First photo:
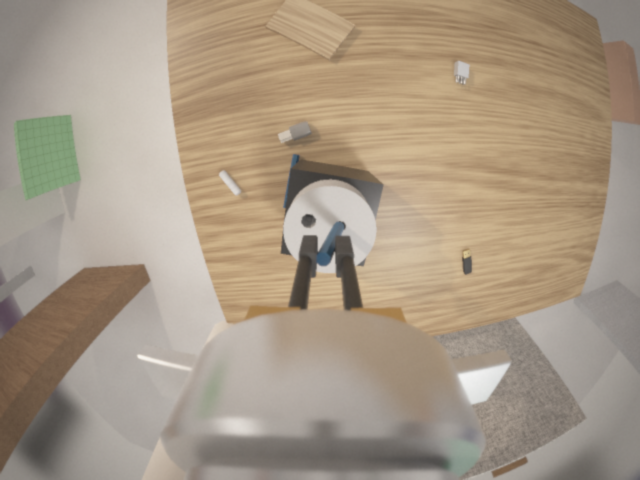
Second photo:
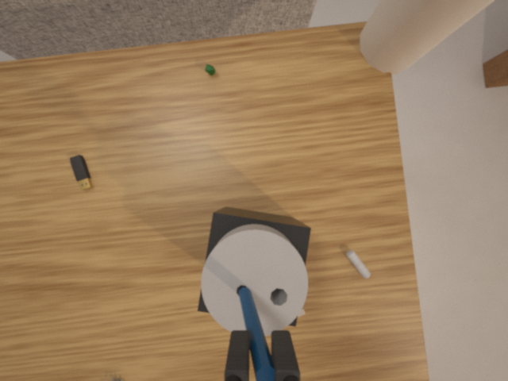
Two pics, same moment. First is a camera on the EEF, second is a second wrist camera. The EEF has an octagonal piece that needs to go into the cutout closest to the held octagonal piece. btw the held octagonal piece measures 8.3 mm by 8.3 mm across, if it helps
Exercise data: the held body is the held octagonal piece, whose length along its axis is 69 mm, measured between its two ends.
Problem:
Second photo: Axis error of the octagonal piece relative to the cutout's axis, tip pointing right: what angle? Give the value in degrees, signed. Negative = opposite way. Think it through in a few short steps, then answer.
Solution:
Tip at (244, 292)
50 mm back along its center line: (257, 343)
If it were straight, that would be at (241, 336)
The difference has a component of 17.3 px right
At about 2.03 px/mm, that's 17.3 / 2.03 = 8.5 mm
Its rear end leans asin(8.5 / 50) = 10° that way, so its tip points left
Answer: -10
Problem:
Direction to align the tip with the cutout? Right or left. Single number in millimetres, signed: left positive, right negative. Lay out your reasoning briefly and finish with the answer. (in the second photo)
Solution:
Tip at (244, 292), cutout at (242, 291)
Gap along the axis ≈ 2.0 mm
Pushed straight in, it lands at (244, 291)
Its miss has a component of 2.5 px right
Scale that way ≈ 1.4 px/mm
Offset = 2.5 / 1.4 = 1.8 mm
Answer: +1.8
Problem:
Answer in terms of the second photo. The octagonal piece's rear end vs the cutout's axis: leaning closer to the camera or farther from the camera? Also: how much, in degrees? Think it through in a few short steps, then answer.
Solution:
Tip at (244, 292)
50 mm back along its center line: (257, 343)
If it were straight, that would be at (241, 336)
The difference has a component of 6.0 px farther from the camera
At about 2.05 px/mm, that's 6.0 / 2.05 = 2.9 mm
Its rear end leans asin(2.9 / 50) = 3° that way, so its tip points closer to the camera
Answer: 3 degrees farther
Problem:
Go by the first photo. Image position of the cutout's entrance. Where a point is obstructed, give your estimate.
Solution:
(340, 226)
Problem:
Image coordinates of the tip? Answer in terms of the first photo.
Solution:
(338, 226)
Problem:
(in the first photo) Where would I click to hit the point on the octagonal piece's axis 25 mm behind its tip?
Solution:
(334, 235)
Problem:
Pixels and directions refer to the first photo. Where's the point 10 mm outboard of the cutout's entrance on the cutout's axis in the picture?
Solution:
(341, 230)
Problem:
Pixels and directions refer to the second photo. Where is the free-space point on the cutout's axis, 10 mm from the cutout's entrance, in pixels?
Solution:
(241, 297)
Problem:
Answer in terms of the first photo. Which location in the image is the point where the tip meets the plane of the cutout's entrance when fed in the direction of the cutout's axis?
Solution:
(338, 225)
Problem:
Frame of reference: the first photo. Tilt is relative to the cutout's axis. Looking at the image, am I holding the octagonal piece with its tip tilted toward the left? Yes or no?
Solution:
No
